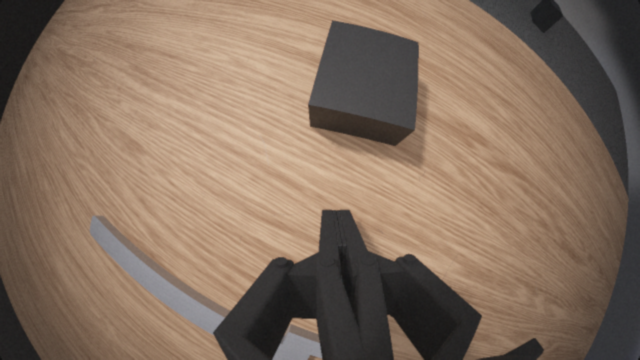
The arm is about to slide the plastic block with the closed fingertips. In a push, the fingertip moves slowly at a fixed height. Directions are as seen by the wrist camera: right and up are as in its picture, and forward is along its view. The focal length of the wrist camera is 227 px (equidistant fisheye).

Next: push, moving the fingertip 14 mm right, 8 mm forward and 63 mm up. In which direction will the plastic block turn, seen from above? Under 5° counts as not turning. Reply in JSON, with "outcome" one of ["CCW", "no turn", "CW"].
{"outcome": "no turn"}
